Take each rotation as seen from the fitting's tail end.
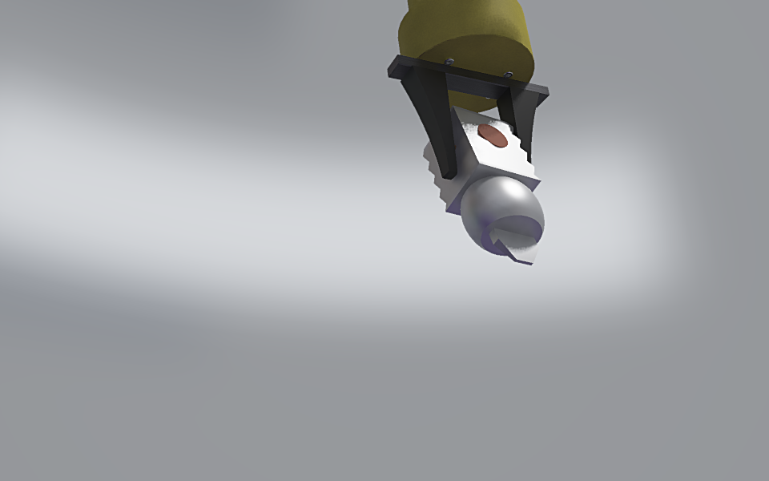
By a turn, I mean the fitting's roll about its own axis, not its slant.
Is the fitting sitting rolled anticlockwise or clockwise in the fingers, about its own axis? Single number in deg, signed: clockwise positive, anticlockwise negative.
-6
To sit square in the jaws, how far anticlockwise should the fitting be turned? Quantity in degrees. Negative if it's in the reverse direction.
-6
